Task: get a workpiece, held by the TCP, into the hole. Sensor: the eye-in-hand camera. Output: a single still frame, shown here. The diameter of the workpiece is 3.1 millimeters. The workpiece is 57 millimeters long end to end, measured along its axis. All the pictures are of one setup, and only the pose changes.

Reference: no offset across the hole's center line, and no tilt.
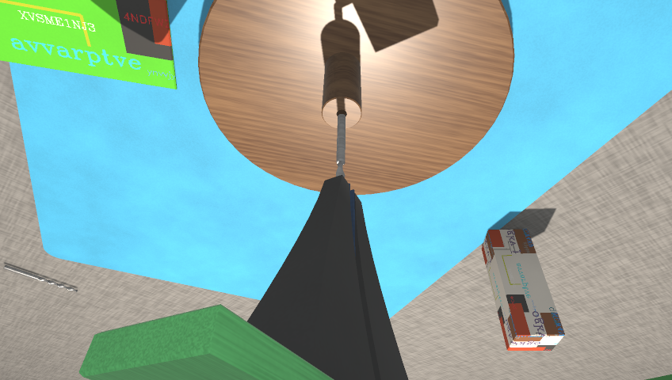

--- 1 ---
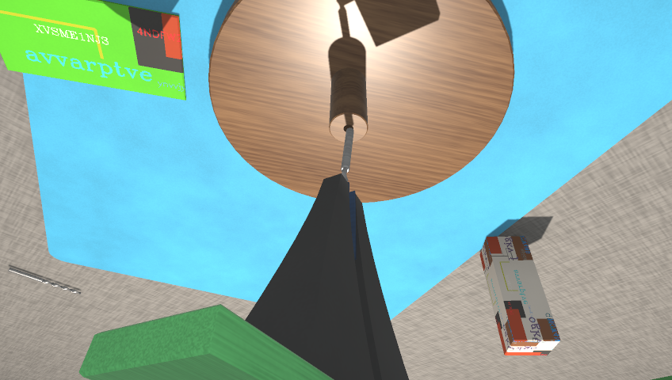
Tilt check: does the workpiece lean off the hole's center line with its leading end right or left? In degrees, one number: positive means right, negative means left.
4
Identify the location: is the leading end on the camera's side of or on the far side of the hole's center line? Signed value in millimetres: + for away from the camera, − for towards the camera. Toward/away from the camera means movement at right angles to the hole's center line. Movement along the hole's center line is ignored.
-1.1
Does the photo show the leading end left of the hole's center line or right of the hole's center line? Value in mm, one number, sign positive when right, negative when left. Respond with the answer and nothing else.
0.7

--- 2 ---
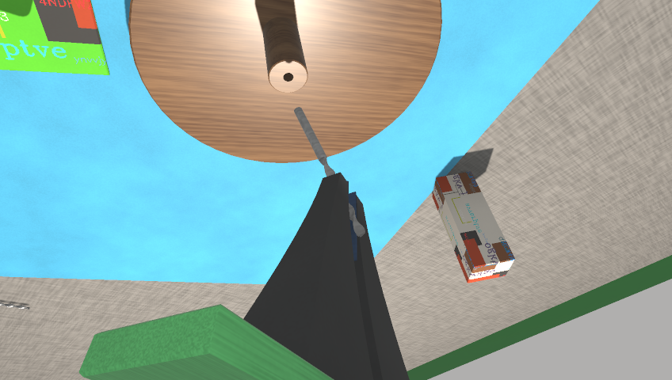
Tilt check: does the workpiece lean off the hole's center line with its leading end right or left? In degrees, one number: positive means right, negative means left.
-12
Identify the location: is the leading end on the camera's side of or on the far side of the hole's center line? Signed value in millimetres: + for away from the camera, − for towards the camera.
1.0
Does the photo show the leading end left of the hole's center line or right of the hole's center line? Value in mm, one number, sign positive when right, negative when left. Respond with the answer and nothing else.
1.4

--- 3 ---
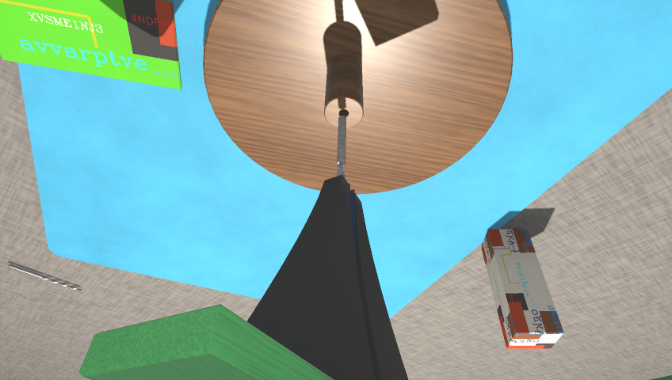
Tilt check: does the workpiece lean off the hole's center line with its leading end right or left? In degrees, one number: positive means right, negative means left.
0
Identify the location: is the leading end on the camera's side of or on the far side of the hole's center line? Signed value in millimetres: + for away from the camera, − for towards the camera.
-1.3
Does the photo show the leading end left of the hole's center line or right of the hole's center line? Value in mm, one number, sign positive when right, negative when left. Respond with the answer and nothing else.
-0.5

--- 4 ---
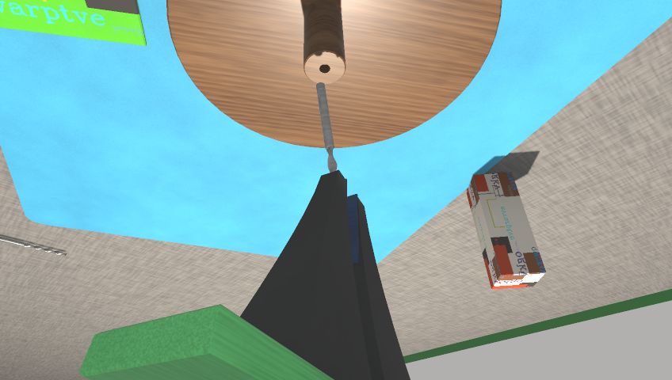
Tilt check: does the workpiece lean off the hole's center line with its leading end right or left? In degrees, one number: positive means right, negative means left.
-6
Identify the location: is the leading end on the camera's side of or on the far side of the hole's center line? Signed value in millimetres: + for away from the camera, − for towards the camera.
-2.2
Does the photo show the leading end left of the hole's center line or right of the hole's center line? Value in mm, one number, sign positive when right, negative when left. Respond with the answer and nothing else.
-1.8

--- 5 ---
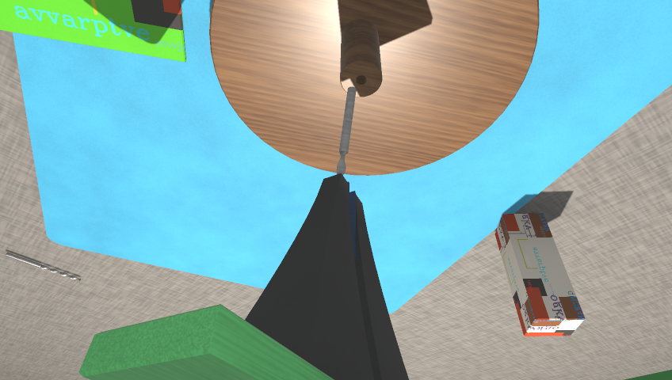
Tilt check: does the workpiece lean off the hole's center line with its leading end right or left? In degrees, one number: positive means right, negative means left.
7
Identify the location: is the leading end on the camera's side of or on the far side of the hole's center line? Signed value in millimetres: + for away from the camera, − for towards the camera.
-1.7
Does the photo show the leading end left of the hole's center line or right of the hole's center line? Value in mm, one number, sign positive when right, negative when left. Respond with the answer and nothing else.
-3.4

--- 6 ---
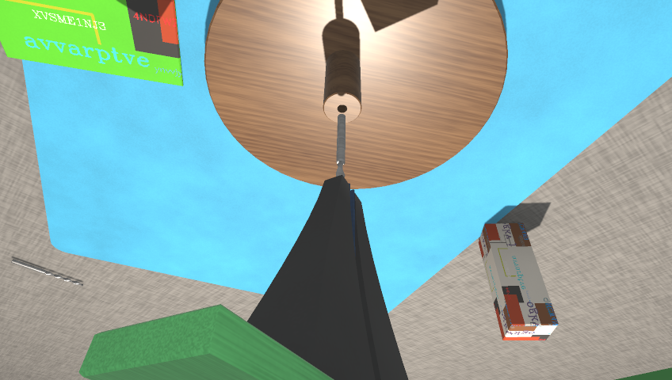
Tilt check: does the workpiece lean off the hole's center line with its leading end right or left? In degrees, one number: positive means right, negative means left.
0
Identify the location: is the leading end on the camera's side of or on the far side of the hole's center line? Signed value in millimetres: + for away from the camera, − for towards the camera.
-3.3
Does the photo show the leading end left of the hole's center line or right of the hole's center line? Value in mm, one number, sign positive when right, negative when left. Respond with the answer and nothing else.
-0.2

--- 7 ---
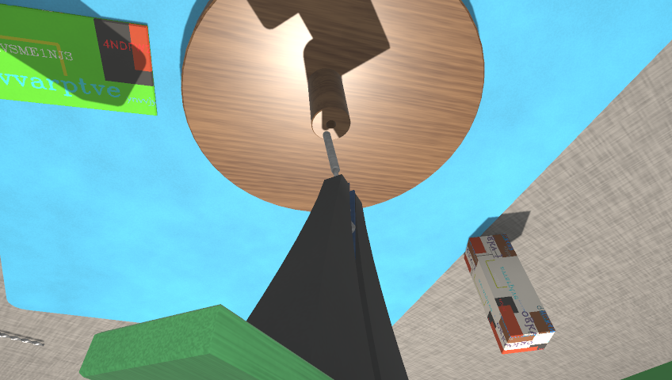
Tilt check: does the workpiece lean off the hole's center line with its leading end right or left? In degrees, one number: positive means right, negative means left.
-4
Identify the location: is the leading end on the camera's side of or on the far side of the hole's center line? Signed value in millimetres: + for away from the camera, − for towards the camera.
2.4
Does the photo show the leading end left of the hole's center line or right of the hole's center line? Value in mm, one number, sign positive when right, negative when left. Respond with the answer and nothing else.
-2.4
